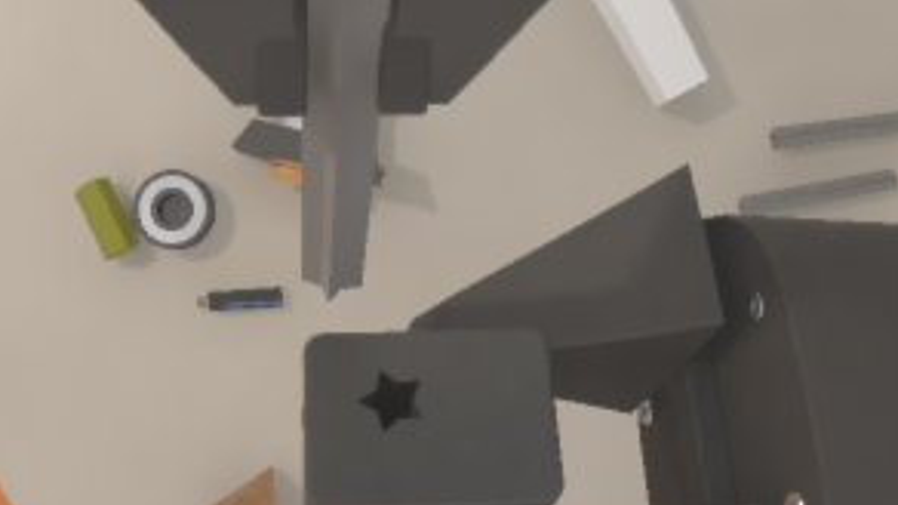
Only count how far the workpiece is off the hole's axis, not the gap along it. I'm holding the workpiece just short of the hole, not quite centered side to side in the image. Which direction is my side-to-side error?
Leftward.
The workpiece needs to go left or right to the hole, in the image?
Right
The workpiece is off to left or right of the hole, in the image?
Left
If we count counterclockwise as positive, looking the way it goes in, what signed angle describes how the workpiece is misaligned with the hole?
8°
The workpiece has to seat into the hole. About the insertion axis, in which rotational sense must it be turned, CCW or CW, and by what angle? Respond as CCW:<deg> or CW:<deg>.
CW:8
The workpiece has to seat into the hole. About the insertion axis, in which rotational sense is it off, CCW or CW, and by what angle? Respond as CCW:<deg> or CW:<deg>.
CCW:8
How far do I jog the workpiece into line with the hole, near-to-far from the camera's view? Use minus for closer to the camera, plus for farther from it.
-16.3 mm
